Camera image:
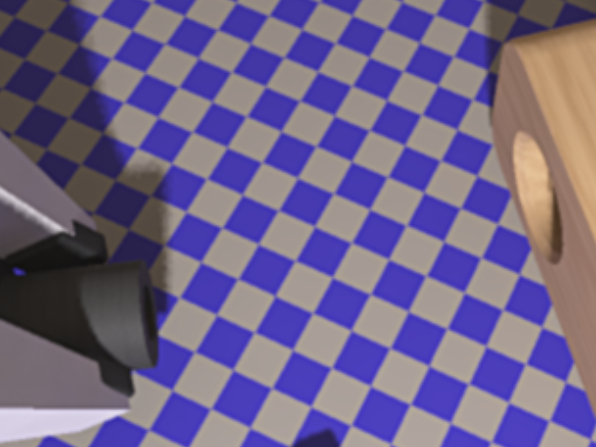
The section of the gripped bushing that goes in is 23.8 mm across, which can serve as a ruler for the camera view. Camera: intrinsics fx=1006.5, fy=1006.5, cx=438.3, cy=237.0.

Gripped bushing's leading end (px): [149, 313]
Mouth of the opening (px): [537, 198]
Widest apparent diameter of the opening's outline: 121 px
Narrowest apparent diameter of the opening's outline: 31 px
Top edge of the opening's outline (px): [521, 139]
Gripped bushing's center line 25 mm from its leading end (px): [30, 328]
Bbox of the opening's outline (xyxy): [516, 139, 559, 256]
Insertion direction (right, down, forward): [0.95, -0.26, 0.15]
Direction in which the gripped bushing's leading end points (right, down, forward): [0.98, -0.12, 0.14]
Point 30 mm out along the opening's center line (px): [413, 231]
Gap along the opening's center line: 91.0 mm
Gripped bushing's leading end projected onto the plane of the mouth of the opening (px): [540, 208]
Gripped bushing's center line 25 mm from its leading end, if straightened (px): [32, 344]
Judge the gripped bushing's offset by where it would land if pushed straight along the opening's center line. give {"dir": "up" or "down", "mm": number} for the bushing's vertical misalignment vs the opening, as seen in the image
{"dir": "down", "mm": 2.5}
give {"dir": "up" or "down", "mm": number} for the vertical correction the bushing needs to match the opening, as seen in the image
{"dir": "up", "mm": 2.5}
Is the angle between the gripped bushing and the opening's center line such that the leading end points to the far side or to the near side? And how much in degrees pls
Near side, 1°
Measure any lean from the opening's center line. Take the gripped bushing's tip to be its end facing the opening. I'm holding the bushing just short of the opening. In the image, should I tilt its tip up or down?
Up
